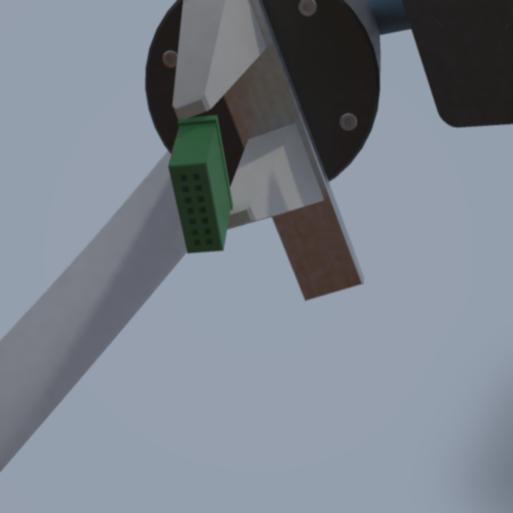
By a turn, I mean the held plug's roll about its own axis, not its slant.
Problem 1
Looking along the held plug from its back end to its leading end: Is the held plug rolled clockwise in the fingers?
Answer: No
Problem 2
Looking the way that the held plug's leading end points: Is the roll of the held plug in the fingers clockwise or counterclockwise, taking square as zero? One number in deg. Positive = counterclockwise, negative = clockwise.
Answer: 15
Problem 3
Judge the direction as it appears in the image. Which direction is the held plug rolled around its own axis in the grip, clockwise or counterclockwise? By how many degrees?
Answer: Clockwise, 15°
